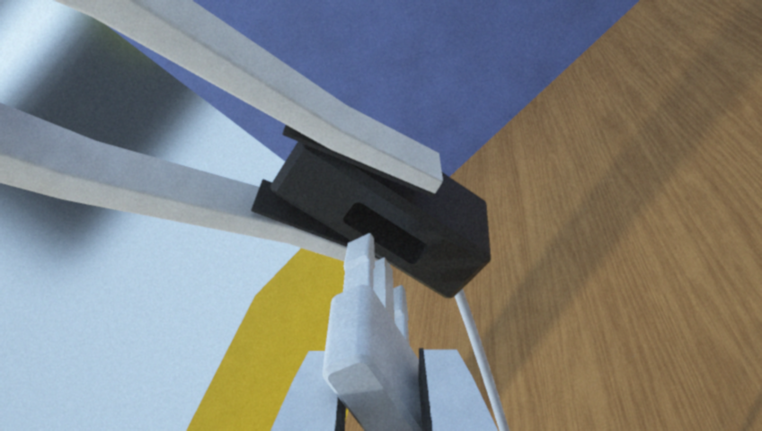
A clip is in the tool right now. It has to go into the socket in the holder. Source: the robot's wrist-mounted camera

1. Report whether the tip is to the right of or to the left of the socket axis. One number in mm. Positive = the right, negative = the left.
0
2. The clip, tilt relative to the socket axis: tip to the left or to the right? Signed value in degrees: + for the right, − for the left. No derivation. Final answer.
-7
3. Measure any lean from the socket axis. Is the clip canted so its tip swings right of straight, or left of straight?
Left
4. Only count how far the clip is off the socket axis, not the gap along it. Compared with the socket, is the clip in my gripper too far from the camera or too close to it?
It's too far from the camera.
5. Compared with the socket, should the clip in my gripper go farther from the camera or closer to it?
It should go closer to the camera.
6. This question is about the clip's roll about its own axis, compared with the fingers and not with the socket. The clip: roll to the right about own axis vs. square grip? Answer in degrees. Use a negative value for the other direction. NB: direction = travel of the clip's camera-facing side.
-27
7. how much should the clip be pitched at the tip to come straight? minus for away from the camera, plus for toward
+5°
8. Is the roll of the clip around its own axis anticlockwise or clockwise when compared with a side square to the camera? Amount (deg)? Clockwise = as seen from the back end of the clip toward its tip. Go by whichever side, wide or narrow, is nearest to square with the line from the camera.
anticlockwise, 28°
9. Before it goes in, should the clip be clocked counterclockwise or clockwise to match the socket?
counterclockwise
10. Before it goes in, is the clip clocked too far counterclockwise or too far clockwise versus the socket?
clockwise
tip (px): (377, 267)
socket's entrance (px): (386, 234)
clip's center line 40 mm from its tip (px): (376, 382)
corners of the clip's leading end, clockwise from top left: (347, 243), (370, 232), (405, 290), (383, 300)
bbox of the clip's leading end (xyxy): [347, 232, 405, 300]
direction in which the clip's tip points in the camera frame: [0.00, -0.46, 0.89]
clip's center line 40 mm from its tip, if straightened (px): (350, 391)
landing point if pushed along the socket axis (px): (380, 253)
